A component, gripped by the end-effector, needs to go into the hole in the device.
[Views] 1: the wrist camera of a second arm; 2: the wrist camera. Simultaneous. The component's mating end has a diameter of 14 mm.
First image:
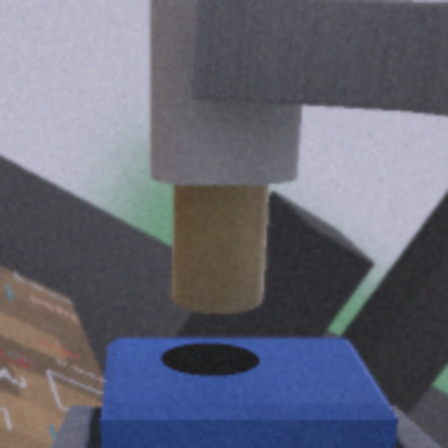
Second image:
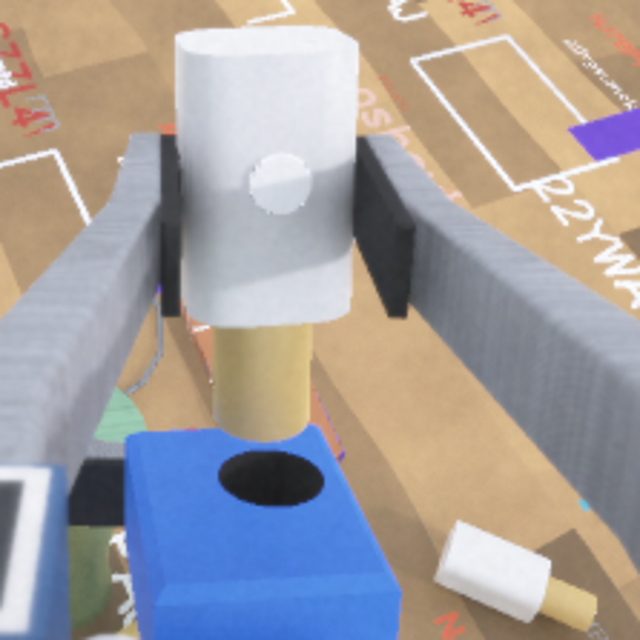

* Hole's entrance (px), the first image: [210, 358]
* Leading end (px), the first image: [217, 300]
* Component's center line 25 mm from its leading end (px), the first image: [222, 131]
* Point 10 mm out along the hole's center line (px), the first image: [212, 298]
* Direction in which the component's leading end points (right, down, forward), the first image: [0.01, 0.89, 0.45]
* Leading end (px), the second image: [261, 419]
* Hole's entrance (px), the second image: [270, 477]
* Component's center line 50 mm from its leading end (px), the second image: [263, 85]
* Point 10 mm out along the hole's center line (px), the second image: [273, 417]
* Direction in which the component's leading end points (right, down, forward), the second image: [0.02, 0.96, 0.29]
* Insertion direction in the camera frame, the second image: [-0.01, 0.96, 0.29]
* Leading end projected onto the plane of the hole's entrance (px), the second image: [258, 480]
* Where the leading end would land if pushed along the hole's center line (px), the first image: [215, 363]

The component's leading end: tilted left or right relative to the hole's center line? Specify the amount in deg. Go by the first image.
0°

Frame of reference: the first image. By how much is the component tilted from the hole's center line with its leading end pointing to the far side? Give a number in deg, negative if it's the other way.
2

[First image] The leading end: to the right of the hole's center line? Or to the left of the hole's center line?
Right

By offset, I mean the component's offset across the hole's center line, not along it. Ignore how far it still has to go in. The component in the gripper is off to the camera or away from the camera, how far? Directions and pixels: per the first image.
To the camera, 2 mm.

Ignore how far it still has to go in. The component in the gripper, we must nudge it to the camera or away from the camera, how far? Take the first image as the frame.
Away from the camera, 2 mm.
